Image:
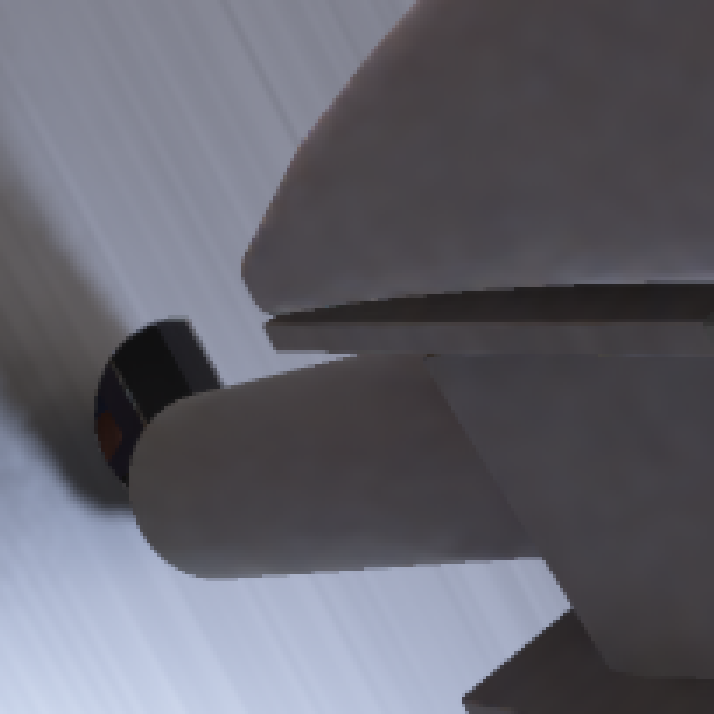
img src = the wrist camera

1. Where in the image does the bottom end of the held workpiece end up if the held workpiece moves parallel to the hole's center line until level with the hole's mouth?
[171, 481]

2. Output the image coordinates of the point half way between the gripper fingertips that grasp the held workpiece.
[514, 415]

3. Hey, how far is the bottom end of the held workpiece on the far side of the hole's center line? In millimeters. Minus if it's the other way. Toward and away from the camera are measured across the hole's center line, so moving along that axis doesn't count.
-0.2

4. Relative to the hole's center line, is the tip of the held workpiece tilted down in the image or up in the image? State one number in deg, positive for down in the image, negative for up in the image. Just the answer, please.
7

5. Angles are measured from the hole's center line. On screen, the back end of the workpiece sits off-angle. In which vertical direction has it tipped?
Up

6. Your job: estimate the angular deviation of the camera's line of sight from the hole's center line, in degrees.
28°

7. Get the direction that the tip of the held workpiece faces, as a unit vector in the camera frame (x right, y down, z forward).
[-0.39, 0.15, 0.91]

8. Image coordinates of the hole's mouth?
[180, 412]

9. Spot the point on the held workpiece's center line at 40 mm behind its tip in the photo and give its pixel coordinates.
[582, 427]

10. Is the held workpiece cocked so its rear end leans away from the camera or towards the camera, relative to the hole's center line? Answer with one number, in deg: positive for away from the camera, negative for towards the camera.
-5

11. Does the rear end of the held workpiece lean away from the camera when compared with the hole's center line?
No
